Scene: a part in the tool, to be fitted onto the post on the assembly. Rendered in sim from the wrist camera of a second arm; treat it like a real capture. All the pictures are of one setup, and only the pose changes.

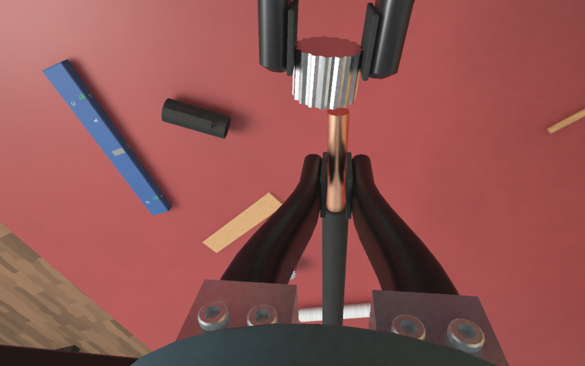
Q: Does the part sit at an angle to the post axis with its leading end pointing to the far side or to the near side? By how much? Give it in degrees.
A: far side, 3°
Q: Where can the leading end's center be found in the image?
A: (323, 95)

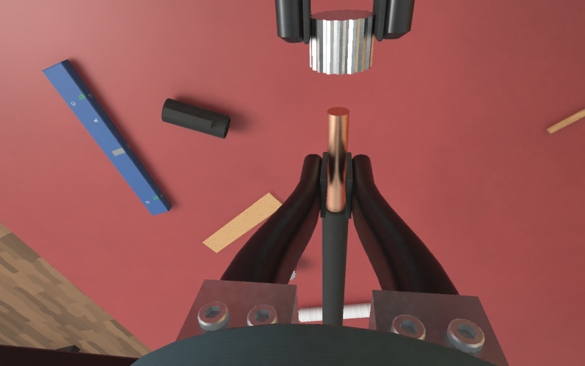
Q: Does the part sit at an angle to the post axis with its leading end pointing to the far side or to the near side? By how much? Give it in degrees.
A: 0°
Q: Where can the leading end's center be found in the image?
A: (340, 65)

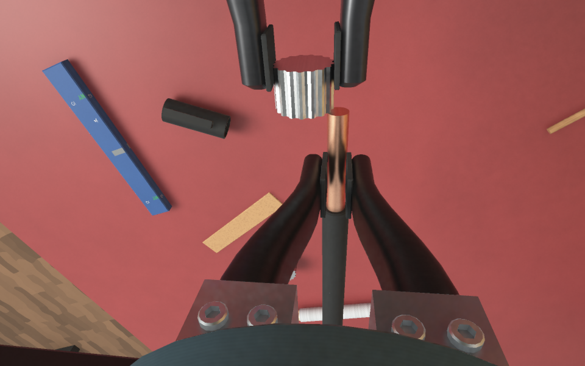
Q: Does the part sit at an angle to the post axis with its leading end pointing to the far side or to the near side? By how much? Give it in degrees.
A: 0°
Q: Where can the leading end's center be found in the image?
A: (304, 107)

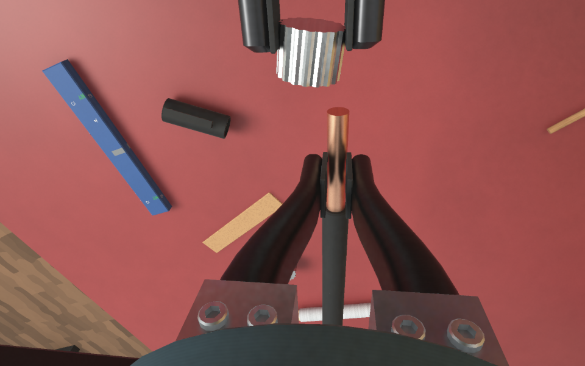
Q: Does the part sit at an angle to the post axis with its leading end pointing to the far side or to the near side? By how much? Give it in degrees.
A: far side, 1°
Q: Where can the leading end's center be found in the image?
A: (307, 75)

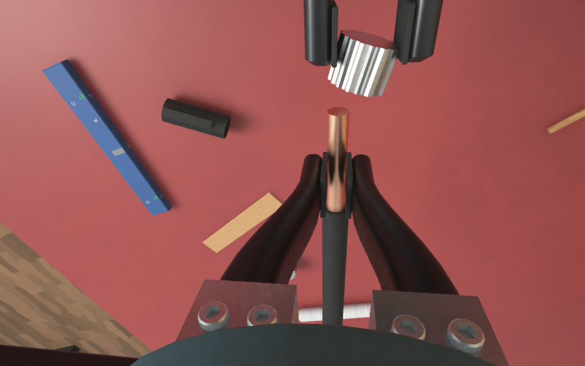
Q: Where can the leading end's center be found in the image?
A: (355, 84)

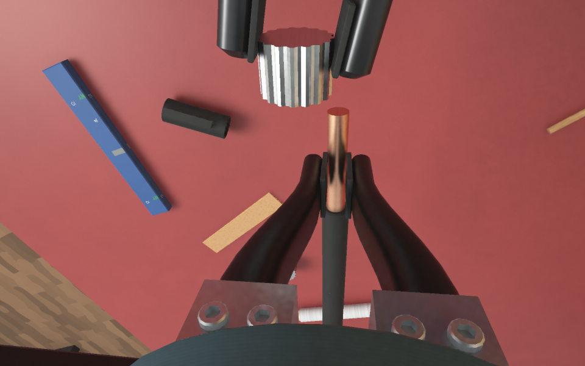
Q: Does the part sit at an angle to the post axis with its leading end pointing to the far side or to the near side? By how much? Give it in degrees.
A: far side, 3°
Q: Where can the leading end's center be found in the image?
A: (296, 92)

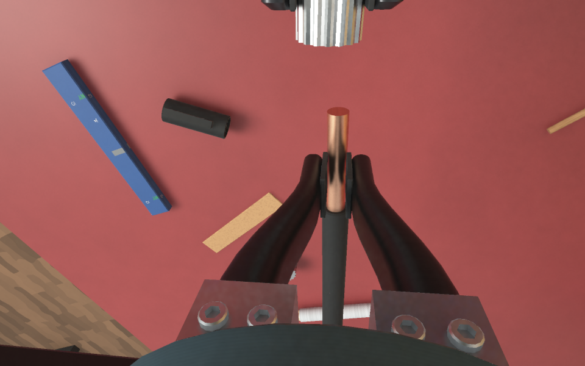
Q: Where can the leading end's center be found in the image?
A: (328, 39)

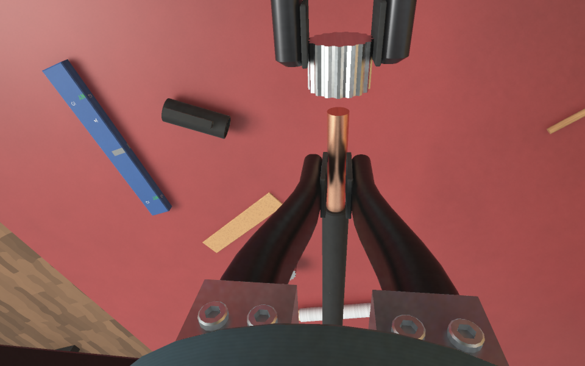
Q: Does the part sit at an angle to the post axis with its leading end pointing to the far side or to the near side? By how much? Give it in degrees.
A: 0°
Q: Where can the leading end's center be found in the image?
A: (338, 87)
